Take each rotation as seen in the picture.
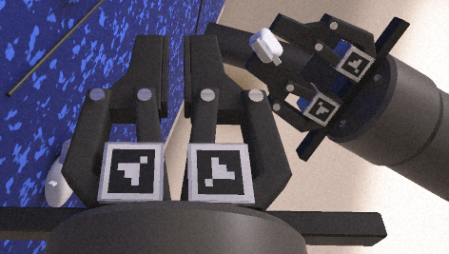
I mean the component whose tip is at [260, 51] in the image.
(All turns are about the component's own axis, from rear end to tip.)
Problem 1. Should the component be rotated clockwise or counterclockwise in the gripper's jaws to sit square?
counterclockwise
